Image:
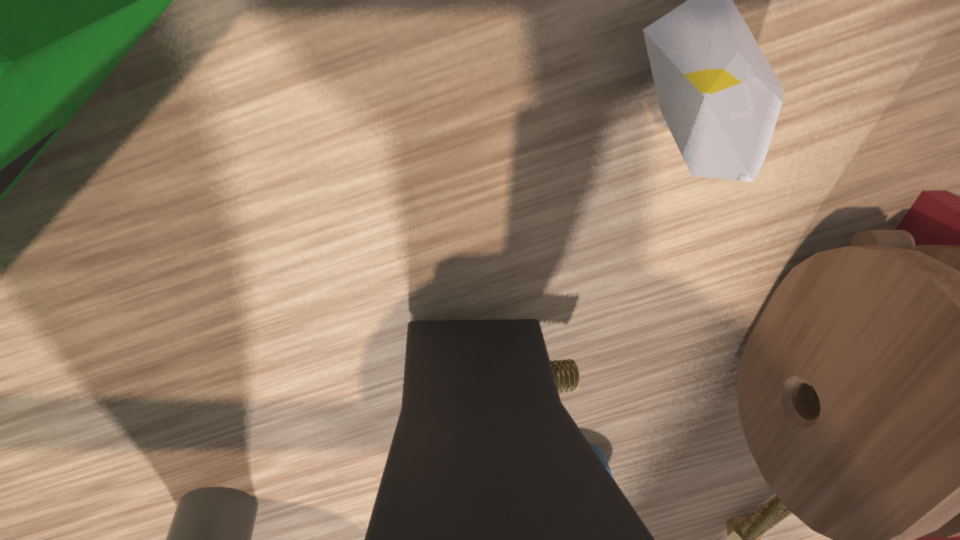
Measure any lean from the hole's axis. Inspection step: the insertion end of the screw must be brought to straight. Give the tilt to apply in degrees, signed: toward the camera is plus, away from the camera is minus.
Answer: 5°
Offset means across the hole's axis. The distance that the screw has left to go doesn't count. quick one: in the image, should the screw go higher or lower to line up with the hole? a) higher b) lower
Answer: b
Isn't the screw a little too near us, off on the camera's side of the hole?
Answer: No
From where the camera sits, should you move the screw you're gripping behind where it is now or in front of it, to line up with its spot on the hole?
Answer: In front
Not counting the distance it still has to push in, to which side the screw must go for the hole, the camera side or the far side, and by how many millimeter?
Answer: To the camera side, 6 mm.
